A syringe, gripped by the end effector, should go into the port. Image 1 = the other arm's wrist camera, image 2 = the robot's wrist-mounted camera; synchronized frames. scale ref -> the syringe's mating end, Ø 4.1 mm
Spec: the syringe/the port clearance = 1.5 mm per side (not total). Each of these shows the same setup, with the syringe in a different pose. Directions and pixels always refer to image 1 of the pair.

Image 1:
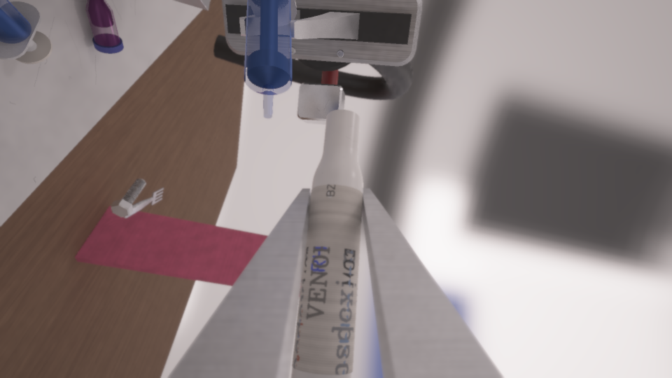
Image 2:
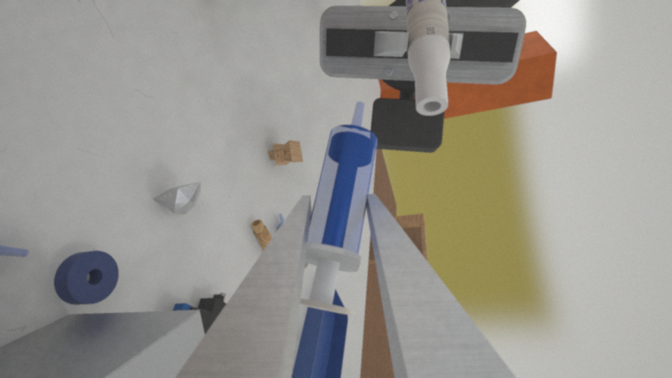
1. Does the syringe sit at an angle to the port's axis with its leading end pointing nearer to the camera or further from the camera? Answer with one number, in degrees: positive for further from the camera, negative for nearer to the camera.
-2
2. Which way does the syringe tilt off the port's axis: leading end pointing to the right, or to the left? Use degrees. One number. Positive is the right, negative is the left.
8
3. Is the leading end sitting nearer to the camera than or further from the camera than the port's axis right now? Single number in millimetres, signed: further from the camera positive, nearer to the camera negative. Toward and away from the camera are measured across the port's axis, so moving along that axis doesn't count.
7
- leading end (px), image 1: (267, 116)
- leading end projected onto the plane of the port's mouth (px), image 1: (267, 117)

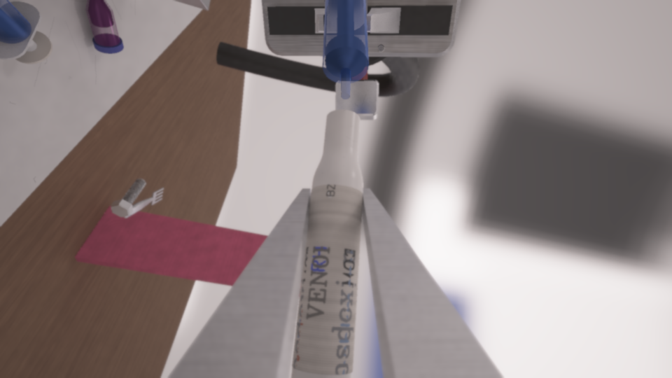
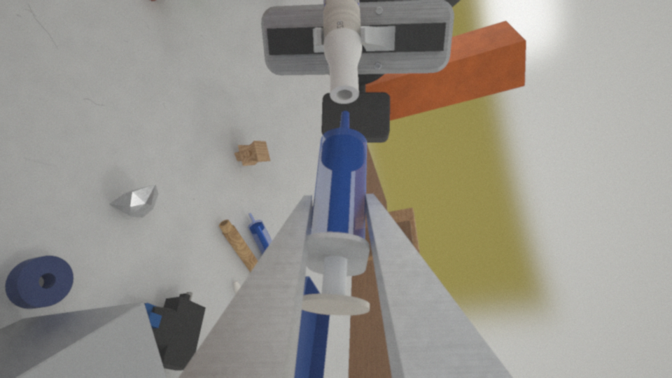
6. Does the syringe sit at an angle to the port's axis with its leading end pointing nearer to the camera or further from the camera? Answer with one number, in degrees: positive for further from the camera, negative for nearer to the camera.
-10
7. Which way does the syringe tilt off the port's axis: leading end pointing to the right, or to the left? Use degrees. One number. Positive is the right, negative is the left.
4
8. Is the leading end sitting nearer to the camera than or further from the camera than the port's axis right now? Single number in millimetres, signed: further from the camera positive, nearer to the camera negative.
0
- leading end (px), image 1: (345, 96)
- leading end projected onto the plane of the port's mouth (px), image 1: (343, 118)

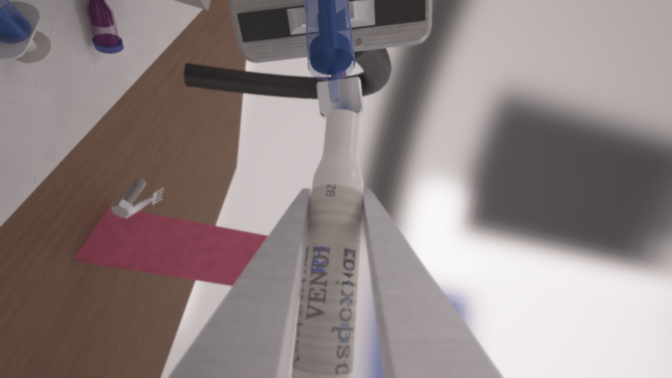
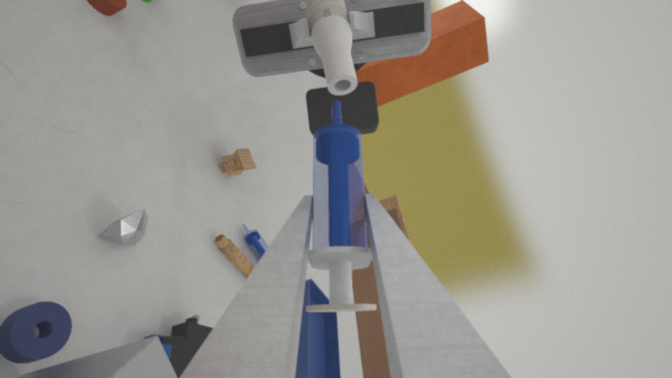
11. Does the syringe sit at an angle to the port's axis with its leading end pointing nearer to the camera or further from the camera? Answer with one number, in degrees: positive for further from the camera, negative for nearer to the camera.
-2
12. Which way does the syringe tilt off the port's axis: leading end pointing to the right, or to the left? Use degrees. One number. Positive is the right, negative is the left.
9
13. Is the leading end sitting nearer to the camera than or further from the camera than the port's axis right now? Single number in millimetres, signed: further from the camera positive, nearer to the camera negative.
0
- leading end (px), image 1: (334, 100)
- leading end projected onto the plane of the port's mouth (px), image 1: (332, 117)
